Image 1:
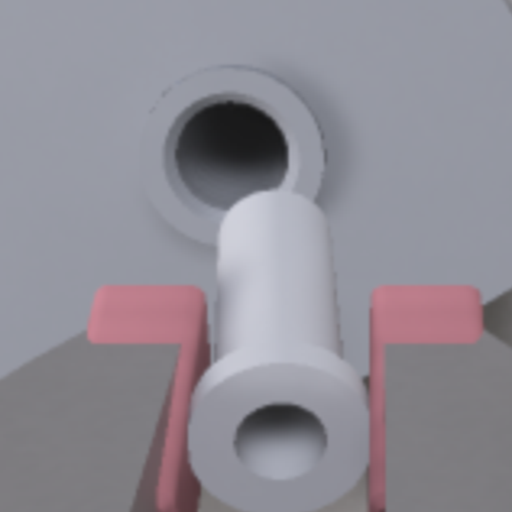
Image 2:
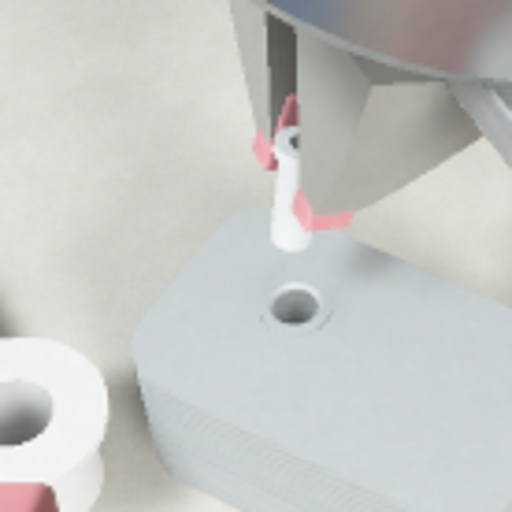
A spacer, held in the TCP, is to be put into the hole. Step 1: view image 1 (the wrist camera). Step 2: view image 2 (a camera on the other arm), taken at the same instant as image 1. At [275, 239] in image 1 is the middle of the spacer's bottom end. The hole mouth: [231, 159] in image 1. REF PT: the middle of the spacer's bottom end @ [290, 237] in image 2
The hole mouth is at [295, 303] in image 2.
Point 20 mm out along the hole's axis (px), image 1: [198, 247]
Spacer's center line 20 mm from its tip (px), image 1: [280, 436]
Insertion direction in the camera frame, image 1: [0.00, -0.23, 0.97]
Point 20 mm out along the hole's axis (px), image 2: [289, 231]
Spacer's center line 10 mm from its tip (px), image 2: [296, 192]
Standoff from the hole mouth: 13.3 mm
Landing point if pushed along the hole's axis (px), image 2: [294, 284]
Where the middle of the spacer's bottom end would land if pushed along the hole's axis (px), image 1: [287, 182]

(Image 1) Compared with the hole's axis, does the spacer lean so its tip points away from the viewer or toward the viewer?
Toward

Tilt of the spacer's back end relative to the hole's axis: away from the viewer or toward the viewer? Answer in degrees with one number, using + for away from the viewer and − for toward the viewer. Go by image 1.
+10

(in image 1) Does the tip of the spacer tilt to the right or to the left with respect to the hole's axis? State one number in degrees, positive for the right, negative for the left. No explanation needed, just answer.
-8

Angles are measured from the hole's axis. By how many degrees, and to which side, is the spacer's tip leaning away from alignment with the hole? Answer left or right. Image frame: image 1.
8 degrees, left

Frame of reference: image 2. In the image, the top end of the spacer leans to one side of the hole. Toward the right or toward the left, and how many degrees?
Toward the right, 9°

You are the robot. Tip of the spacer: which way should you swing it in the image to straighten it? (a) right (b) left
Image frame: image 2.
a

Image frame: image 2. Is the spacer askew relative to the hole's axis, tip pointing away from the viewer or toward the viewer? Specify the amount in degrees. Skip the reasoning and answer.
Toward, 9 degrees

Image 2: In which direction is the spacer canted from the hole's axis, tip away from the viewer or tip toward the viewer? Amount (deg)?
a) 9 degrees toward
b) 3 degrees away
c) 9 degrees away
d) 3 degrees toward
a
